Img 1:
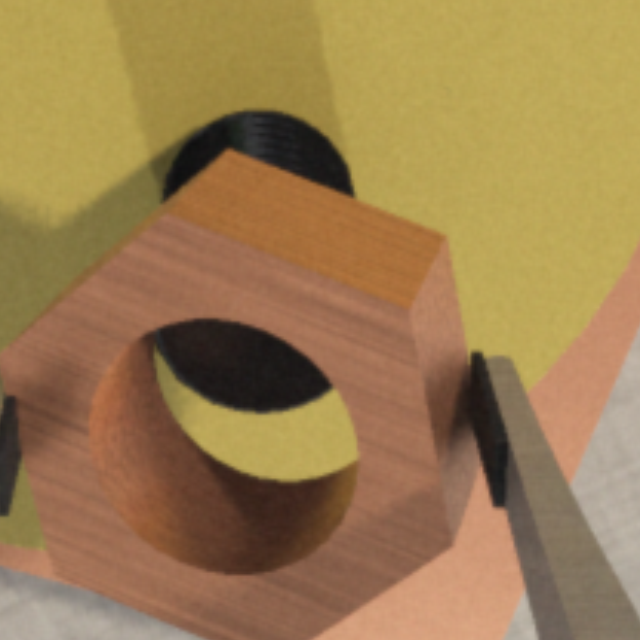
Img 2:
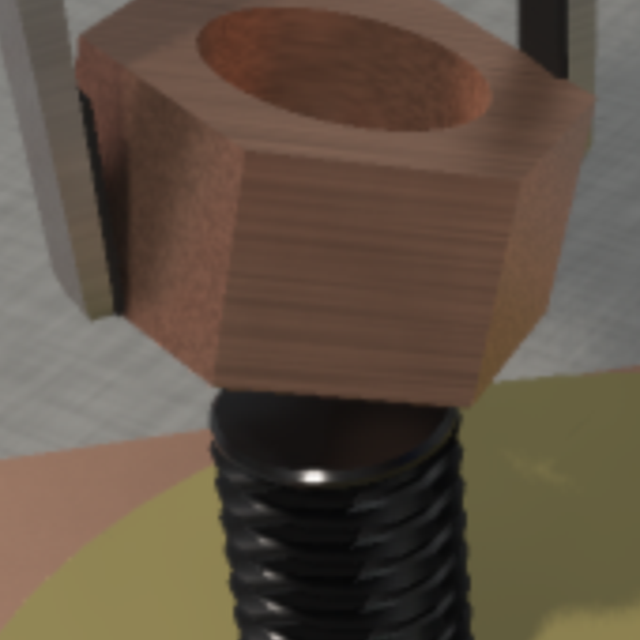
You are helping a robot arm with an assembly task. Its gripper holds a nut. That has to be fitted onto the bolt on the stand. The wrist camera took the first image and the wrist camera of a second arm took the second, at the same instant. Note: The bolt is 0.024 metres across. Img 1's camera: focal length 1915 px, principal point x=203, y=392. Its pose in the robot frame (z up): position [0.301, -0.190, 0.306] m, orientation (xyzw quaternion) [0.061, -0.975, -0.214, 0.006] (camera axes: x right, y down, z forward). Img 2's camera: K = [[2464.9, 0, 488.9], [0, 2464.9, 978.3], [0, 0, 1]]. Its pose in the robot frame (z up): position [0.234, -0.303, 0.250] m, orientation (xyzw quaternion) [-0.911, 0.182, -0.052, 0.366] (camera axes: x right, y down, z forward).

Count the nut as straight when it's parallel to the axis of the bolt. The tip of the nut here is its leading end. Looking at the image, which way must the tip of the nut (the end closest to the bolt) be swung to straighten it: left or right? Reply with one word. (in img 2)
right
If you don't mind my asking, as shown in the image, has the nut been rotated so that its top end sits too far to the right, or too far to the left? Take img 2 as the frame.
Its top end sits 14° too far to the right.
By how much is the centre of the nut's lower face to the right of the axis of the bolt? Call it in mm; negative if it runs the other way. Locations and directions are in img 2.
-1.2
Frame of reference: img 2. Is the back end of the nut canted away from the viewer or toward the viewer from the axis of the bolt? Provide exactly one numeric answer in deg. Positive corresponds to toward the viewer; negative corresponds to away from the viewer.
-5
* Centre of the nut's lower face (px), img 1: x=275, y=365
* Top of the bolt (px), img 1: x=262, y=316
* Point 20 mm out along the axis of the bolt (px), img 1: x=265, y=397
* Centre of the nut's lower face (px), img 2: x=308, y=292
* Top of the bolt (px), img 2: x=332, y=403
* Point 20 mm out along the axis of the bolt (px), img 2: x=313, y=205
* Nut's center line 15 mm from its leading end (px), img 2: x=335, y=129
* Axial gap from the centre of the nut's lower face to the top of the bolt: 11.7 mm
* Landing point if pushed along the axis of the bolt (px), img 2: x=320, y=404
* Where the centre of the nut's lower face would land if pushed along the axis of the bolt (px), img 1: x=273, y=319
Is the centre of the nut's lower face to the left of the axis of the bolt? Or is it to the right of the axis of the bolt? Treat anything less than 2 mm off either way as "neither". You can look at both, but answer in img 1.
neither
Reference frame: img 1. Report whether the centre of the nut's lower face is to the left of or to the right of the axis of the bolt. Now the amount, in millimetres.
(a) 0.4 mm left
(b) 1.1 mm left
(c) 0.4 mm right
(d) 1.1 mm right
d
